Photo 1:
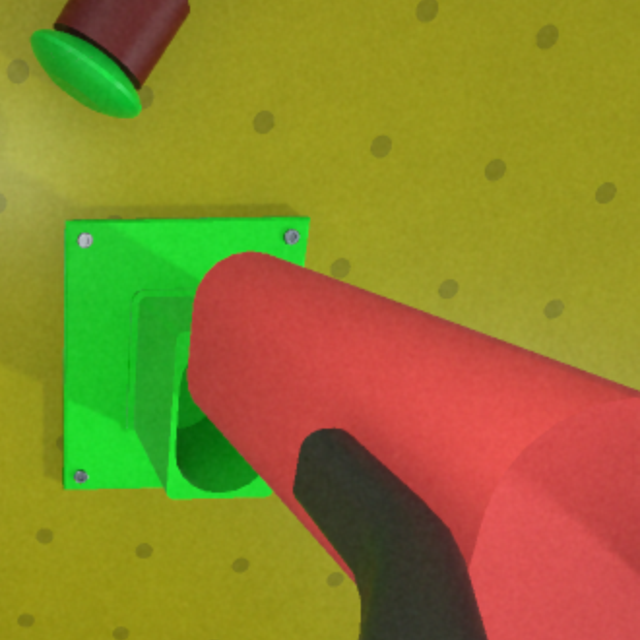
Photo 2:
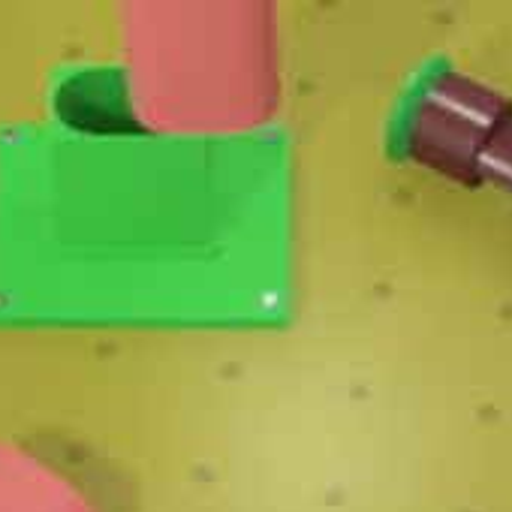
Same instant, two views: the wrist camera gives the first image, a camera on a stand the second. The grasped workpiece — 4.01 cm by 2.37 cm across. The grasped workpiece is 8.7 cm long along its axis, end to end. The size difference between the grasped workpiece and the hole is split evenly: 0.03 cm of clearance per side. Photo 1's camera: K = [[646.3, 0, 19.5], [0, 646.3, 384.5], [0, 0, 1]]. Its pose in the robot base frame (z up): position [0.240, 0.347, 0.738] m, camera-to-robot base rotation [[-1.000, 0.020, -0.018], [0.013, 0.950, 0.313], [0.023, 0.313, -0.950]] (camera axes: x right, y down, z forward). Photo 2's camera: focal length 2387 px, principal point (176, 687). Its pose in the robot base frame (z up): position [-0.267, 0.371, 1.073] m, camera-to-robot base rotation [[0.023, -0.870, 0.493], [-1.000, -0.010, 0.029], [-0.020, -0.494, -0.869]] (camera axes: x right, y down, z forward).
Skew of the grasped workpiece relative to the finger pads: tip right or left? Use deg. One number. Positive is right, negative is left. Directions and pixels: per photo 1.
-3

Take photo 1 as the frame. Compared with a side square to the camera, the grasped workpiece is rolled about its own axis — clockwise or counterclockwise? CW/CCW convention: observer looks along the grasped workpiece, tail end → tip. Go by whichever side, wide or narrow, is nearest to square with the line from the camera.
counterclockwise

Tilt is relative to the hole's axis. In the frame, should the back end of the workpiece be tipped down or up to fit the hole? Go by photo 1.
up

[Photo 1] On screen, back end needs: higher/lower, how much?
Higher, 2°

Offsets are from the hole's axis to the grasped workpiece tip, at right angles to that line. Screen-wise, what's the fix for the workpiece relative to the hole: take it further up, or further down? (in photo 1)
Take it further down on the screen.

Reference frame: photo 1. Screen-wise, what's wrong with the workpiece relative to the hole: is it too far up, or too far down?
It's too far up on the screen.

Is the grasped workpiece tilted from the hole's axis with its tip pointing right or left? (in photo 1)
left

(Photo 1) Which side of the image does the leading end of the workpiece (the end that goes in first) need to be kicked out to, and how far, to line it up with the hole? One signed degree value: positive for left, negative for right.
-3°
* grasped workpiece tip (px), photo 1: (240, 338)
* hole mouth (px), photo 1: (226, 418)
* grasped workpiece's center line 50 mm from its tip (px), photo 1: (365, 428)
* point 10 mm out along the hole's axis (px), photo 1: (241, 434)
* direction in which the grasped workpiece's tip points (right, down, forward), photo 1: [-0.08, -0.35, 0.93]
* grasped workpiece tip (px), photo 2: (205, 99)
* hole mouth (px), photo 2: (129, 101)
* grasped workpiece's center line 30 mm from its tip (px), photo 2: (199, 21)
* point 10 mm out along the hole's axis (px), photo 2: (128, 74)
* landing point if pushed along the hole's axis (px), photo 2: (205, 103)
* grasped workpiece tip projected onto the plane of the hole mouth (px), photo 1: (237, 336)

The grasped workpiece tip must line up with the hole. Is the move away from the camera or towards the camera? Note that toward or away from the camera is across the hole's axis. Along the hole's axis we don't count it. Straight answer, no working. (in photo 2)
away

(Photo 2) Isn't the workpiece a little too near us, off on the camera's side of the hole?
Yes
